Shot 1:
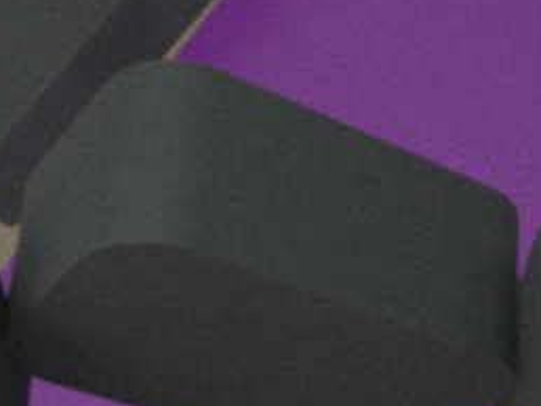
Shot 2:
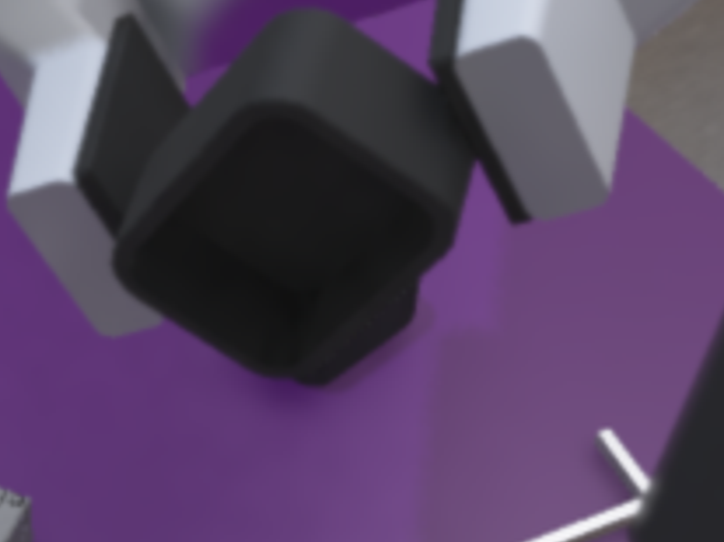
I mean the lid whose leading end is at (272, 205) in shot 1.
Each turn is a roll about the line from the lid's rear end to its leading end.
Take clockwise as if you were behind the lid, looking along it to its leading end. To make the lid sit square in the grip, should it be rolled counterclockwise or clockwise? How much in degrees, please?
counterclockwise, 30 degrees

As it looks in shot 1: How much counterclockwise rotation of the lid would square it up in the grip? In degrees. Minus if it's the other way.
30

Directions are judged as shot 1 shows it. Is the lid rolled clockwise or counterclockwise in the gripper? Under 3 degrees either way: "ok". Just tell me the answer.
clockwise

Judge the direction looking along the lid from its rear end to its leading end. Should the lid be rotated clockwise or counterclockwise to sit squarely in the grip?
counterclockwise
